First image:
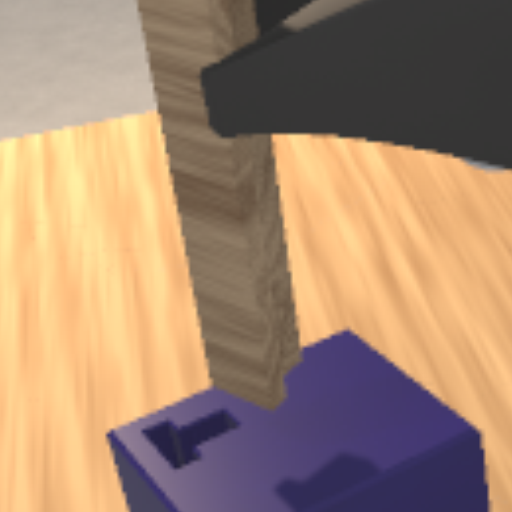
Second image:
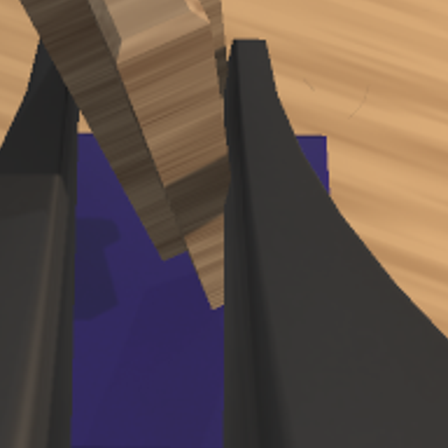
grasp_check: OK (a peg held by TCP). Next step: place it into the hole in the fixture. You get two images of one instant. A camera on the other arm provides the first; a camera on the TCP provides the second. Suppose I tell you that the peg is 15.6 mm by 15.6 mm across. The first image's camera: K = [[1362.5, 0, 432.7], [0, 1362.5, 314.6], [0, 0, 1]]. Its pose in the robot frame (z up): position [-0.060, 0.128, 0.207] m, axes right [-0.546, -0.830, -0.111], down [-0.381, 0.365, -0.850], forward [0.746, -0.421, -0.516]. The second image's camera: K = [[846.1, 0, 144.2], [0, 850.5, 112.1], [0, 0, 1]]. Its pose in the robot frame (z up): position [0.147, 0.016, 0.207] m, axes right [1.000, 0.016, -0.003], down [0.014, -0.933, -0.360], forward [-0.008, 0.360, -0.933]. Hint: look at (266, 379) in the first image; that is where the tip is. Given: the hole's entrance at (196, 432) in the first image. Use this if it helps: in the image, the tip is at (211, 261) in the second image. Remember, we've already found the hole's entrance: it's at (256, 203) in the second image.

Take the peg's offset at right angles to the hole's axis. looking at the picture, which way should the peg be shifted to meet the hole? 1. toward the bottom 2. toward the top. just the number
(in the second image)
2
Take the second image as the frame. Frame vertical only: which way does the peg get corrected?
Toward the top
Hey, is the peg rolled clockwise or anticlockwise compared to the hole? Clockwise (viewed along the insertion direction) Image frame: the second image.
Anticlockwise
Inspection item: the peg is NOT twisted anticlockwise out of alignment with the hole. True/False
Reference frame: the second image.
False
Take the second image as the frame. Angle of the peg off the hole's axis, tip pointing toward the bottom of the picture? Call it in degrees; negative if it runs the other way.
1
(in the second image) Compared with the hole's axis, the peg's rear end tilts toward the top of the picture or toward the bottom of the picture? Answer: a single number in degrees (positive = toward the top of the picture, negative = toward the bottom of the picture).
1
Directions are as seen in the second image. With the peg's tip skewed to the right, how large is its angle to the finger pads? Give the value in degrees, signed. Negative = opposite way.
8
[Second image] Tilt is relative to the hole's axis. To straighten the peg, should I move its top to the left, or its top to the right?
Top to the right
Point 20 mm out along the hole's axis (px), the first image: (175, 351)
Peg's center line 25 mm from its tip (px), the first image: (250, 279)
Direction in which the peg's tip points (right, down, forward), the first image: [0.05, 0.79, 0.61]
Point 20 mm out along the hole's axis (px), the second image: (270, 172)
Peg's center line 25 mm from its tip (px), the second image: (201, 226)
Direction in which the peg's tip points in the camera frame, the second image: [0.13, 0.37, 0.92]
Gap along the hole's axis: 11.9 mm
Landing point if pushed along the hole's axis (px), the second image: (207, 273)
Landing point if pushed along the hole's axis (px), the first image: (276, 427)
